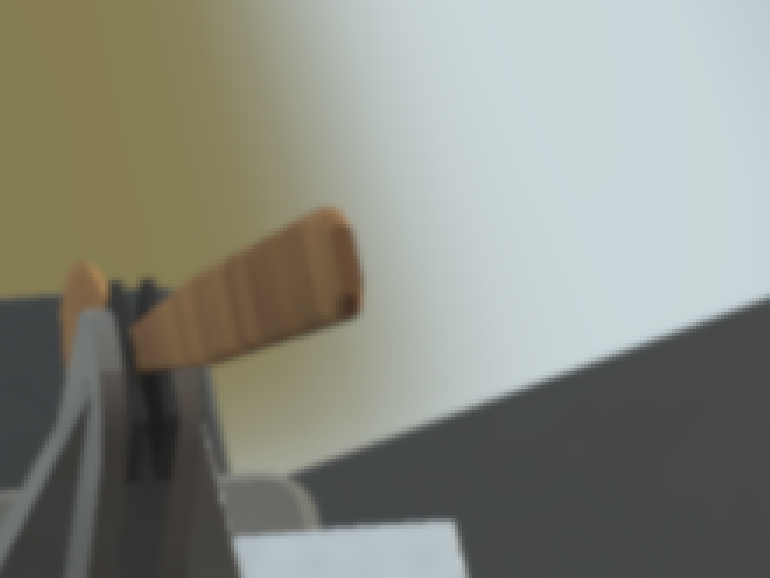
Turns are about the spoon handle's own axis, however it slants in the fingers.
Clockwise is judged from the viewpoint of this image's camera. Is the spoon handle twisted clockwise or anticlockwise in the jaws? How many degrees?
6° anticlockwise
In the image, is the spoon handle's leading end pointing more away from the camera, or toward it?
Toward
